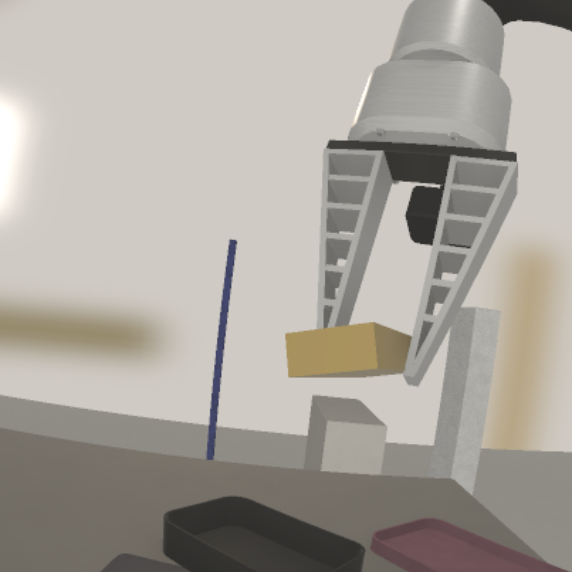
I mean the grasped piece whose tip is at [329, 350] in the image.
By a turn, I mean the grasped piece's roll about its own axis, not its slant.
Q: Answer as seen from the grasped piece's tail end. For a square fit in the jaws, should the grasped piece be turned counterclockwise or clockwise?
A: Counterclockwise
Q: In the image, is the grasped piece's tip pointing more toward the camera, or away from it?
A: Toward
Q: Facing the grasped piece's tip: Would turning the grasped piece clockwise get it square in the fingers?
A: Yes
